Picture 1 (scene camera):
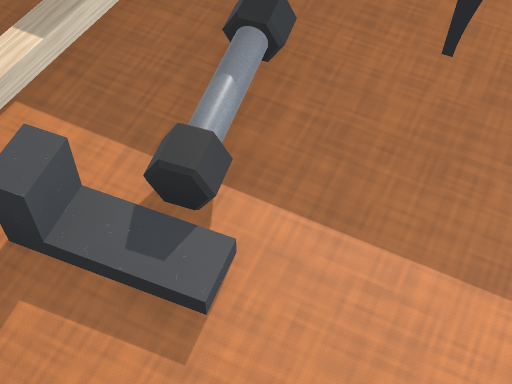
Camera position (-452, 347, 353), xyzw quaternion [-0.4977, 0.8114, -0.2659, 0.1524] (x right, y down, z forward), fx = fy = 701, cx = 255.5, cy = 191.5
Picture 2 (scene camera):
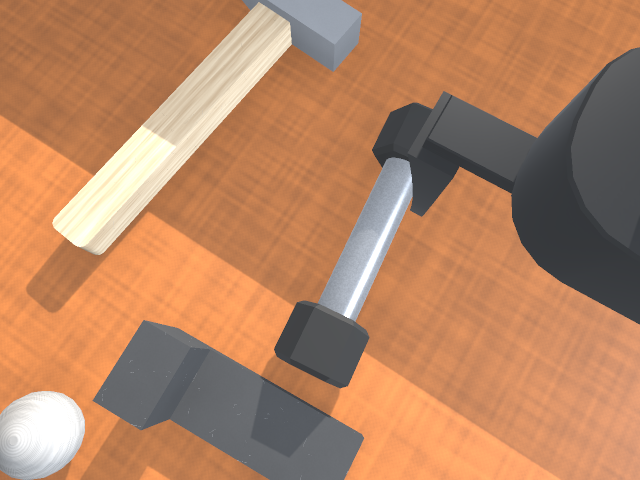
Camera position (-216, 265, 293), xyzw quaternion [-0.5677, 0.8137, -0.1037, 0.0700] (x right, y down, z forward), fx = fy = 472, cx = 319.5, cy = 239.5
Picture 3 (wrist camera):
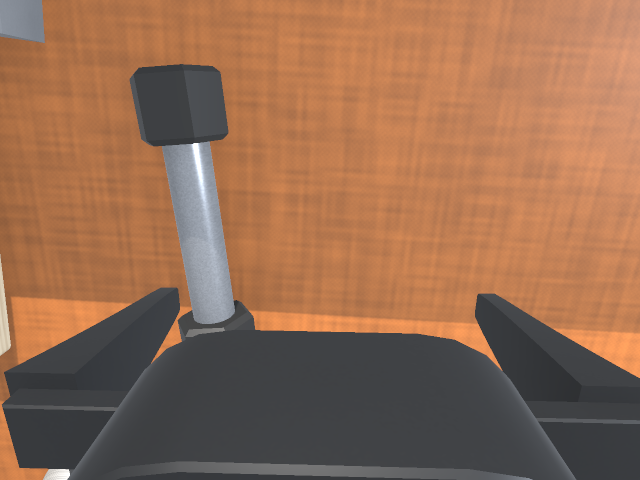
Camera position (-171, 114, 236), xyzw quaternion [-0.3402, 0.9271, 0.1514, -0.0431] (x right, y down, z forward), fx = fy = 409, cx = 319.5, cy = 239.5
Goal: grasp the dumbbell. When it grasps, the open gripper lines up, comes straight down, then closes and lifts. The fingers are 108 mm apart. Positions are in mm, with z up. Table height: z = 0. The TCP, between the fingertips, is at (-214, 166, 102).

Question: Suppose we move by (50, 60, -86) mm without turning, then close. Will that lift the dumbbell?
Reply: Yes.
